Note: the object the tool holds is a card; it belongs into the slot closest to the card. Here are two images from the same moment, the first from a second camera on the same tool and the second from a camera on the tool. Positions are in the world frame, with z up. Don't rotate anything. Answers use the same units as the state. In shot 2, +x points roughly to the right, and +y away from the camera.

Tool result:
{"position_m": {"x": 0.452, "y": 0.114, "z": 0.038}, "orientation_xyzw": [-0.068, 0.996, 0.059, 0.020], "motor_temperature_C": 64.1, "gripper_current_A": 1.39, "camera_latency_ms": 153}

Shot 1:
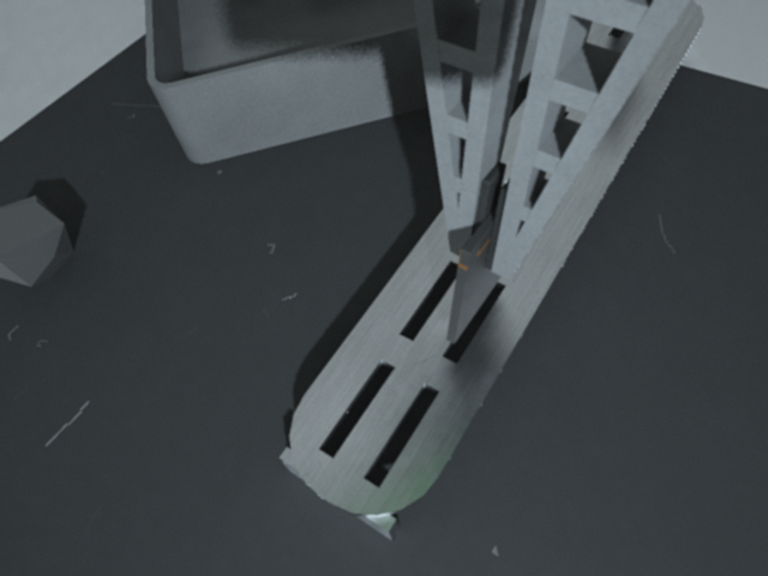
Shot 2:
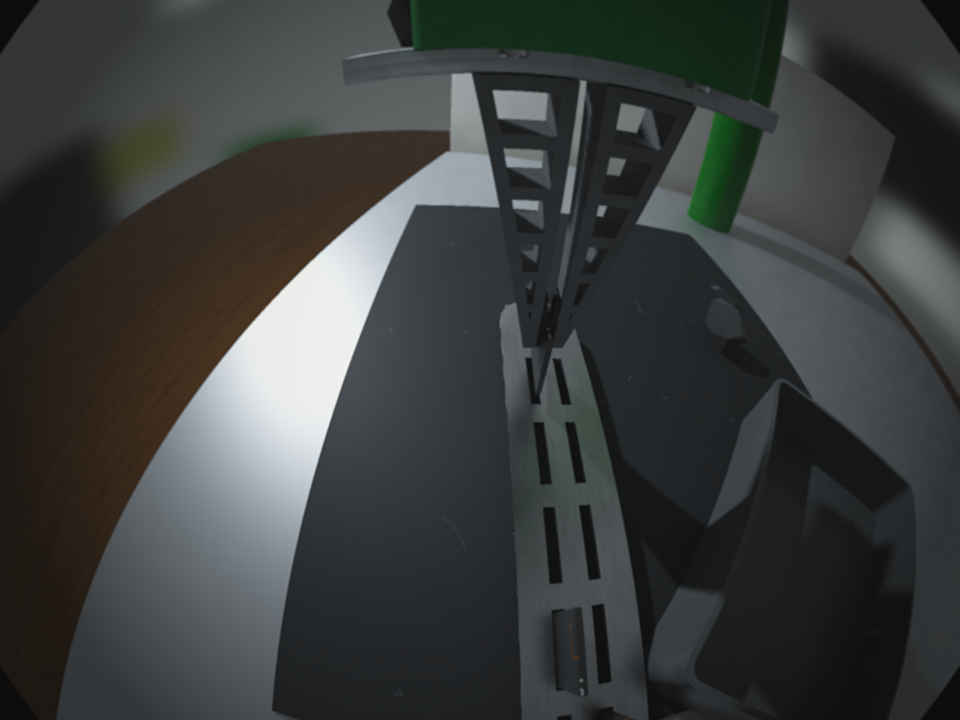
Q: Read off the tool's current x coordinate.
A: 0.452
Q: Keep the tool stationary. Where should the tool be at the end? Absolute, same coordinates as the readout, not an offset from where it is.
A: {"x": 0.452, "y": 0.114, "z": 0.038}
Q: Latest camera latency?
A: 153 ms
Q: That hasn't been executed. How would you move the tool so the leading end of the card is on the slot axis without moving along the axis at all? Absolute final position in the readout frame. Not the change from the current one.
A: {"x": 0.452, "y": 0.114, "z": 0.038}
